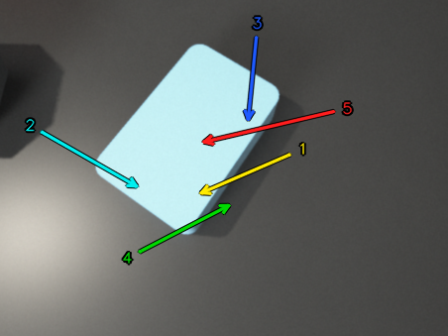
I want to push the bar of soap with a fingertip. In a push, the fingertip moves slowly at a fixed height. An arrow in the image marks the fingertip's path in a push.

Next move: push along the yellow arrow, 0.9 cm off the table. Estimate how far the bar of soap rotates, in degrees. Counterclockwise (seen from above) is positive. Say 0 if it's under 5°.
-16

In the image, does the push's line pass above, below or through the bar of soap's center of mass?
Below it

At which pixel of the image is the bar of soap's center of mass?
(193, 136)

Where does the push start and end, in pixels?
From (289, 154) to (201, 192)
